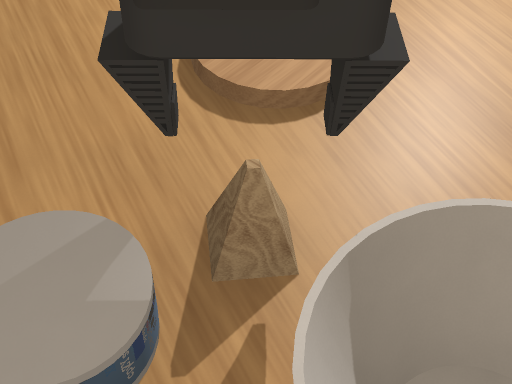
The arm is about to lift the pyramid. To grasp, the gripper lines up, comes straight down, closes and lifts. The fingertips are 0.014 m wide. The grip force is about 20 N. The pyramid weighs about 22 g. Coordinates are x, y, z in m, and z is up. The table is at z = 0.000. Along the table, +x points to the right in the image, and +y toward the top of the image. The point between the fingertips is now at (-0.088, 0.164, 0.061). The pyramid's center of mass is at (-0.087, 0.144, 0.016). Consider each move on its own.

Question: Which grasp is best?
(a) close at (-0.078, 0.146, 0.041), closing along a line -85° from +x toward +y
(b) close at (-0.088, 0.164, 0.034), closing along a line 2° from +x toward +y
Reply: (a)

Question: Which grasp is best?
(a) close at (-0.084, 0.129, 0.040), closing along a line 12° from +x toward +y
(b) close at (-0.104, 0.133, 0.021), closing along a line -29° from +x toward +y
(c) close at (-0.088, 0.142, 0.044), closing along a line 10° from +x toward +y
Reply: (c)

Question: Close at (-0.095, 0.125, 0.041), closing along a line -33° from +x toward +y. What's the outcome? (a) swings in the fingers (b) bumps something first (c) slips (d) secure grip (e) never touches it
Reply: e
